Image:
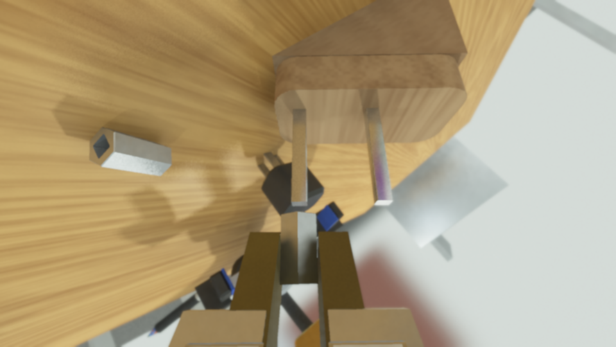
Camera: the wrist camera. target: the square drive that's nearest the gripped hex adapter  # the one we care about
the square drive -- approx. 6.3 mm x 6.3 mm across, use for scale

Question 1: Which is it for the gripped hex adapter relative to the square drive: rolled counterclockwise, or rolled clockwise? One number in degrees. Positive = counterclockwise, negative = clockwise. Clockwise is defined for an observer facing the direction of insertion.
1
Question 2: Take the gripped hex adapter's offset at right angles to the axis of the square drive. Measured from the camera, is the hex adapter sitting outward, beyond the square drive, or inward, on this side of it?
Inward
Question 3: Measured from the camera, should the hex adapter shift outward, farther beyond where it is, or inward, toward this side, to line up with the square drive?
Outward
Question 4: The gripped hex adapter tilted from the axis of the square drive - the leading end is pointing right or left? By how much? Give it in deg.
left, 1 degree
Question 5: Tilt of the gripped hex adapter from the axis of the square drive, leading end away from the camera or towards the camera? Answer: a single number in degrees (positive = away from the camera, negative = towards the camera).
0
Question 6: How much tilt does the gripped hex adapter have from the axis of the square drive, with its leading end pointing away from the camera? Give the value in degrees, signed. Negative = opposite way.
0
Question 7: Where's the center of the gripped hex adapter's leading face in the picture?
(298, 216)
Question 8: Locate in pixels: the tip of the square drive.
(299, 203)
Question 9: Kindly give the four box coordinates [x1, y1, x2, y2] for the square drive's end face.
[291, 201, 307, 206]
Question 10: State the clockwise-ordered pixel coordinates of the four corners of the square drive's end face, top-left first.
(291, 201), (307, 201), (307, 205), (292, 206)
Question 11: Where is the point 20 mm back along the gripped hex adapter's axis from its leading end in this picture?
(299, 271)
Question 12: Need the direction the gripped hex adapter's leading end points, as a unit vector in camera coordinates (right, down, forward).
[-0.03, -0.92, 0.40]
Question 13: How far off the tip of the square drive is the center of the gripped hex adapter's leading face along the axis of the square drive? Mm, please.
6.4 mm
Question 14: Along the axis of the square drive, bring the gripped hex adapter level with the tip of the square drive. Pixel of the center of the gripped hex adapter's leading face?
(299, 200)
